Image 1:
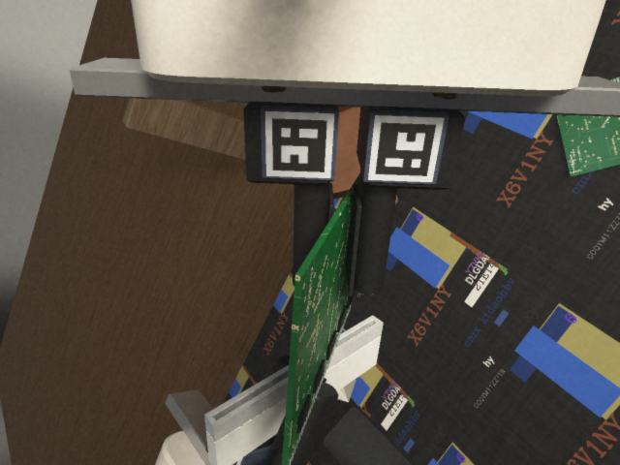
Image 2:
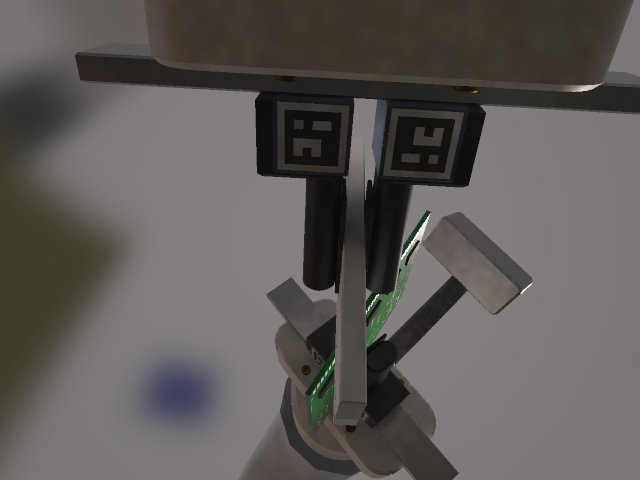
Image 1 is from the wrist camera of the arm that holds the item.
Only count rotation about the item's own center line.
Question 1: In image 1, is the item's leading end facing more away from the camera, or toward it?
away
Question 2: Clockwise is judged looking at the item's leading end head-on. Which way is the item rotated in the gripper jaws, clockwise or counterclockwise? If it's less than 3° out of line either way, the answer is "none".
counterclockwise
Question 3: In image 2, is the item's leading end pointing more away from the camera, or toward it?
toward
